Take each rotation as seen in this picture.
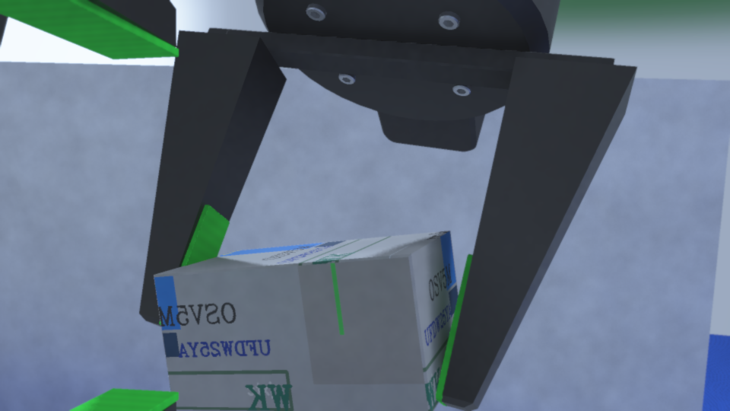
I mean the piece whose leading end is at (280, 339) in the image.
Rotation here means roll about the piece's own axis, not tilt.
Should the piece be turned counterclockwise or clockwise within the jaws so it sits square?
Clockwise
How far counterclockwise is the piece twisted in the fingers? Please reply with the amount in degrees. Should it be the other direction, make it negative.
15
